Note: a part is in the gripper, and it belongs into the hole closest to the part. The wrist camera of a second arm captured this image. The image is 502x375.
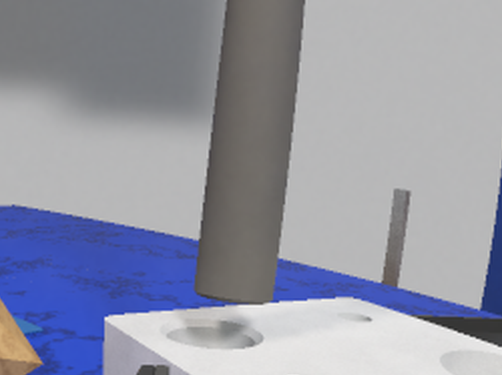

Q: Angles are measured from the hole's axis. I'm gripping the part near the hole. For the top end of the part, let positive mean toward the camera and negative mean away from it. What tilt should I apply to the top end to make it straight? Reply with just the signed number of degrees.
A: 5
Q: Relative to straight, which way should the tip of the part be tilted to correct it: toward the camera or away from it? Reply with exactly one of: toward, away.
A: away
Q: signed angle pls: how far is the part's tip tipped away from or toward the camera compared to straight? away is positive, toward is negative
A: -5°
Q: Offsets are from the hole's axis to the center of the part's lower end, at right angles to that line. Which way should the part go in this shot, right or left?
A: It should go left.
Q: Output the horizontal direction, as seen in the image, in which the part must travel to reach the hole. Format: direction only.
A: left
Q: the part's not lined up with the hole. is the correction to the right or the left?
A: to the left
